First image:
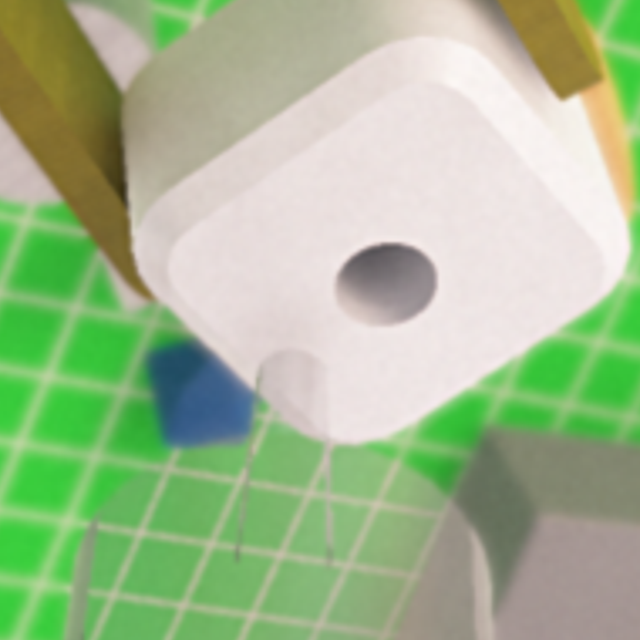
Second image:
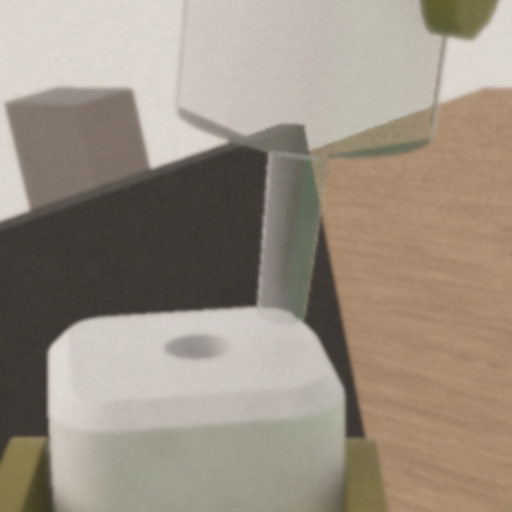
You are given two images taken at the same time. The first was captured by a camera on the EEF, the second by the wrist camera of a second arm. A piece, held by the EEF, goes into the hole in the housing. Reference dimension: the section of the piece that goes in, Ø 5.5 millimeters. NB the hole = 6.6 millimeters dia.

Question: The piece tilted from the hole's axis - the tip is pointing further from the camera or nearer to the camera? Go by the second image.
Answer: further

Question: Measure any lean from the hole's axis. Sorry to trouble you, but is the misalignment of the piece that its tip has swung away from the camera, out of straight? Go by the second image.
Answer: Yes

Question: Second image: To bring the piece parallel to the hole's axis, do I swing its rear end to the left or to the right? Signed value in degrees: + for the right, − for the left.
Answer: -7

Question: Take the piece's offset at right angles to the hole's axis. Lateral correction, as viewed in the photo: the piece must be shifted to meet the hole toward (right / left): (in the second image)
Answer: Left

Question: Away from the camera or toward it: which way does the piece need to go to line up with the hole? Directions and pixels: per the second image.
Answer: toward
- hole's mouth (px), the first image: (386, 285)
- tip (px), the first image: (292, 377)
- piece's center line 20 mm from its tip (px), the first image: (281, 603)
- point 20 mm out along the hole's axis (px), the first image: (434, 499)
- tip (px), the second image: (280, 315)
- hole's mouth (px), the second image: (199, 346)
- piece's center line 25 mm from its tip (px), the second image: (311, 54)
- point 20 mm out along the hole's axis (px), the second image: (193, 136)
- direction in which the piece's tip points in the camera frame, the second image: [-0.11, 0.95, 0.28]
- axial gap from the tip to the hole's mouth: 2.5 mm
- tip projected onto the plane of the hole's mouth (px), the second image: (281, 340)
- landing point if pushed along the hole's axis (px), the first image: (288, 352)
